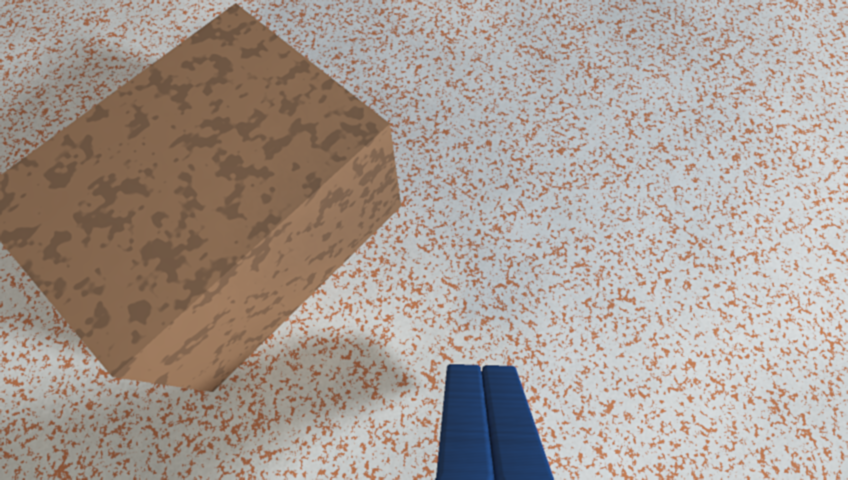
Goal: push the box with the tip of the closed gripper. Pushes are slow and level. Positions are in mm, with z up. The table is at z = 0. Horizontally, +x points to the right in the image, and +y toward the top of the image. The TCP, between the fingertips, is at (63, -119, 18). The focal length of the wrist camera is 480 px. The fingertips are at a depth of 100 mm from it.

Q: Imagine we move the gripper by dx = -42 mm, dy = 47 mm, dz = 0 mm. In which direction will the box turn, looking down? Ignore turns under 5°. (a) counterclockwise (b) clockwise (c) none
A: a
